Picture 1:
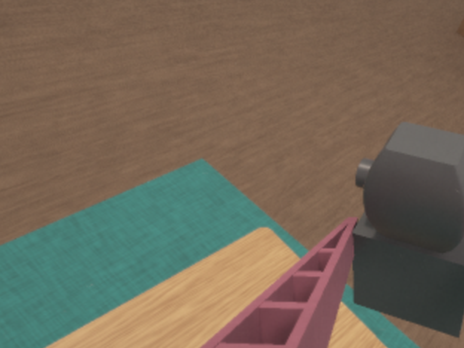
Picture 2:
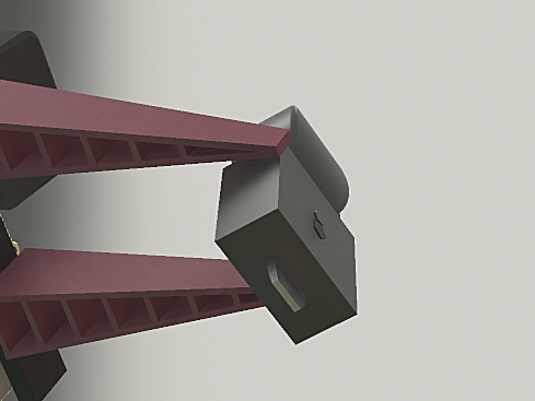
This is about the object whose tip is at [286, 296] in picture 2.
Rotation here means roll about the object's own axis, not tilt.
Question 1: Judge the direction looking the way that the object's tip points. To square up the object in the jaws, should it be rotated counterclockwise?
yes
